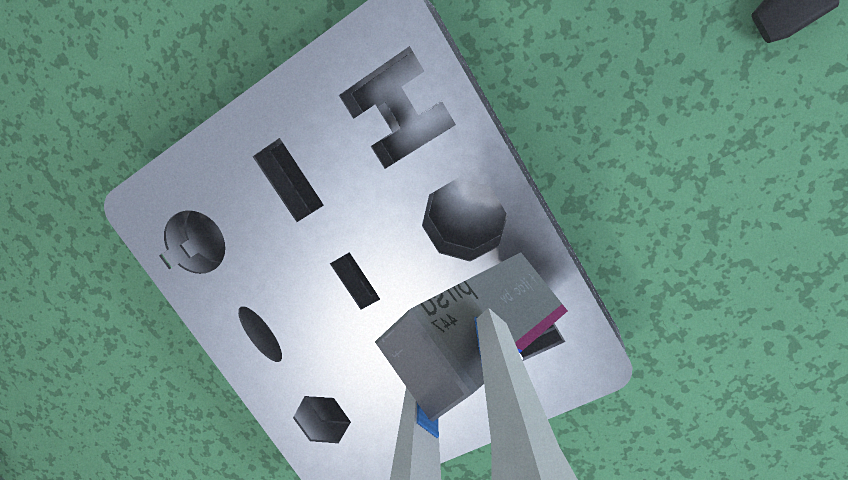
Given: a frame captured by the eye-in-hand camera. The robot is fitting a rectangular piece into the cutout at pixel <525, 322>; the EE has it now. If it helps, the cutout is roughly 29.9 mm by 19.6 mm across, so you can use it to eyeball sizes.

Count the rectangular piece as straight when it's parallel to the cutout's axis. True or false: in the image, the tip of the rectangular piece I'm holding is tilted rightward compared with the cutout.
True
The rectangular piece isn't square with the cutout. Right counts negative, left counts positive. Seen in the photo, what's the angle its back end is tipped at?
24°
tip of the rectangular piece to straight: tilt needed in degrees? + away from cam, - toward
-5°
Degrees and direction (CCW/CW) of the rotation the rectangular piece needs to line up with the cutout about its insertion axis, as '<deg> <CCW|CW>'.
14 CW
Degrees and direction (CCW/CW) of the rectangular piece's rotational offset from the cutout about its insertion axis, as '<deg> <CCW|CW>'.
14 CCW
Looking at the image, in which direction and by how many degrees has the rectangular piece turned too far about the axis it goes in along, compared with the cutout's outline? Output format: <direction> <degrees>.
counterclockwise 14
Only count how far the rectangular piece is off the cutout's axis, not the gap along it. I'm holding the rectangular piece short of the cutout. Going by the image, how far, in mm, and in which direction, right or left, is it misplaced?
1 mm, right
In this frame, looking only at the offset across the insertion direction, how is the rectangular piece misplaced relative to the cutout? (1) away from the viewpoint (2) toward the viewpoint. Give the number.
2
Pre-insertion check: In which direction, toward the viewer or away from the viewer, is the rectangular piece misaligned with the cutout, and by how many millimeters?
Toward the viewer, 20 mm
